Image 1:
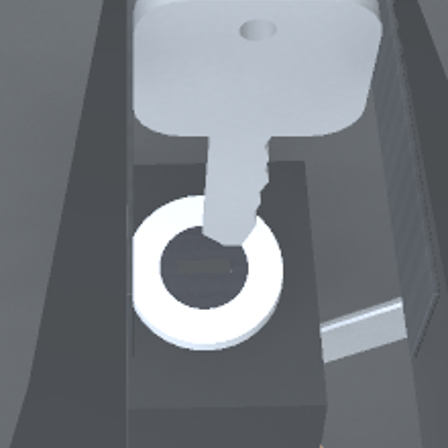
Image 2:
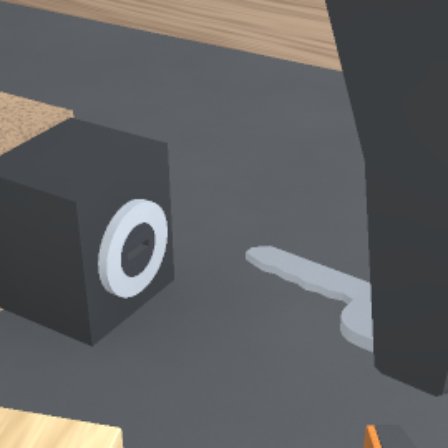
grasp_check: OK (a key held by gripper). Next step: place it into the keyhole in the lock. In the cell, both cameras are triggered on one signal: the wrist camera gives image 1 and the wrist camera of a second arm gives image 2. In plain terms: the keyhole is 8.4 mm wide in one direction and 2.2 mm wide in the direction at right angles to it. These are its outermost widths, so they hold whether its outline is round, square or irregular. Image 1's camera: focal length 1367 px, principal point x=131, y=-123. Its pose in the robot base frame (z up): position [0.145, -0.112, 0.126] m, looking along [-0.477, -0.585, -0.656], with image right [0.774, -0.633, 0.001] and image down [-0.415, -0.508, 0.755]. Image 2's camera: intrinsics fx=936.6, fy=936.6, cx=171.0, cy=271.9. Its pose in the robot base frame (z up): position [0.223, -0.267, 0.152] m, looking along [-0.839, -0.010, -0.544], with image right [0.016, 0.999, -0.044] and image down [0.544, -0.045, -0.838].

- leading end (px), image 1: x=232, y=238
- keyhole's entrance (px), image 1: x=203, y=266
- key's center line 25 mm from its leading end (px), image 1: x=243, y=139
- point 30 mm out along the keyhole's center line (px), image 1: x=201, y=173
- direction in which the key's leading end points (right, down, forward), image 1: [0.00, 0.67, 0.74]
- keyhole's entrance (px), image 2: x=138, y=249
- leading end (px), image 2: x=248, y=253
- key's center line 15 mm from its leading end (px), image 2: x=307, y=275
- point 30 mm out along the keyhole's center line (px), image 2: x=240, y=285
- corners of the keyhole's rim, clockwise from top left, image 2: x=127, y=253, x=148, y=238, x=148, y=246, x=128, y=261
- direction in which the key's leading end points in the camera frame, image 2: [-0.78, -0.33, 0.53]
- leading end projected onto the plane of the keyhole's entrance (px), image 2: x=125, y=213
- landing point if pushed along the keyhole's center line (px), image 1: x=231, y=341
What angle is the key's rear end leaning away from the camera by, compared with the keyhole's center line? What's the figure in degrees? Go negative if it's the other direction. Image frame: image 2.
-1.5
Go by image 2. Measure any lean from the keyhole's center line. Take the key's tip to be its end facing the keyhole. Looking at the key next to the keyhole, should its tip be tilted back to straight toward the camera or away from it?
Its tip should be tilted back toward the camera.
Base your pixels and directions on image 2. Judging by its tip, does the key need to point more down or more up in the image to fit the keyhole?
down
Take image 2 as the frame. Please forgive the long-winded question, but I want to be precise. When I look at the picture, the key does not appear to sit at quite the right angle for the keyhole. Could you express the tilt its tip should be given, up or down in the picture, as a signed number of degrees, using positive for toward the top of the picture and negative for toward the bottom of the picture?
-2.8°
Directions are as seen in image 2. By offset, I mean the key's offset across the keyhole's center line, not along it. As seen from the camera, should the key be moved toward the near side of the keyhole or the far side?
far
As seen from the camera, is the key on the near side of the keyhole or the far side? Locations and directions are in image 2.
near
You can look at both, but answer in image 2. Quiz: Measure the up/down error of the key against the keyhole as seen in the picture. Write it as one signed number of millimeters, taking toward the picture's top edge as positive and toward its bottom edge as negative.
+7 mm
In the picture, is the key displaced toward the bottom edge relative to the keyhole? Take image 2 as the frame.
No
